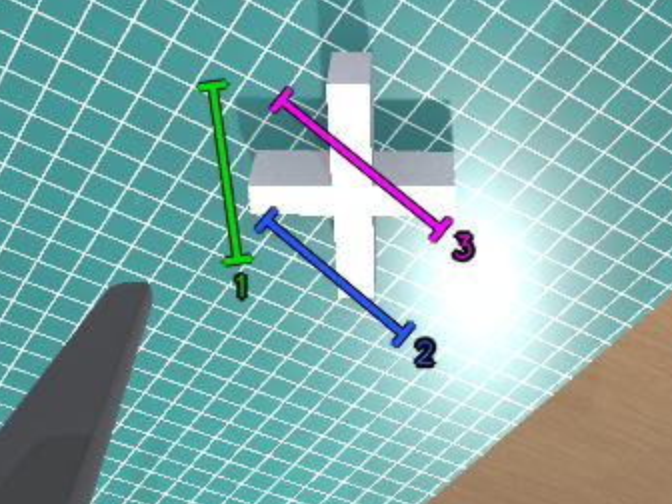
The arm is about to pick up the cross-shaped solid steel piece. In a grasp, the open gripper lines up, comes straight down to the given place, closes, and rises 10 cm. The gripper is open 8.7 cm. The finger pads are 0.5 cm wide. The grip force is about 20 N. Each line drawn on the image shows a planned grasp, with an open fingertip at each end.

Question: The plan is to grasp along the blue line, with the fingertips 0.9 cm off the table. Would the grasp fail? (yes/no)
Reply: yes
